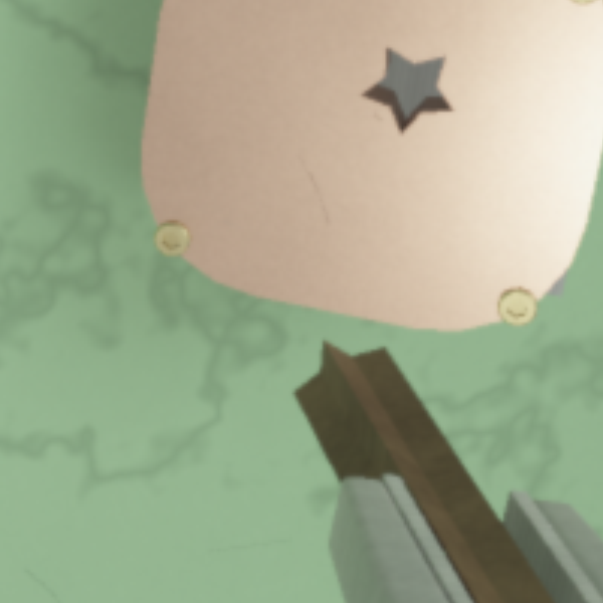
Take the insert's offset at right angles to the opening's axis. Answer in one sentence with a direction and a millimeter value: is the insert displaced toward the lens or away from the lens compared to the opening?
It is displaced 14.7 mm away from the lens.
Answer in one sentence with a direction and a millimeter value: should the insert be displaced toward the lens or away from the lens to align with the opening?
It should be displaced 14.7 mm toward the lens.
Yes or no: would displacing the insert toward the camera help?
Yes
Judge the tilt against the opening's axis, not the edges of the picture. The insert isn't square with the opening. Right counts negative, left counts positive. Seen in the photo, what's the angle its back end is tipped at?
-18°
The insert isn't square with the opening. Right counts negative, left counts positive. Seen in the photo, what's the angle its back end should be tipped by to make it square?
18°
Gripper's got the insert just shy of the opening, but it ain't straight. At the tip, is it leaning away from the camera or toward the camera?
Away
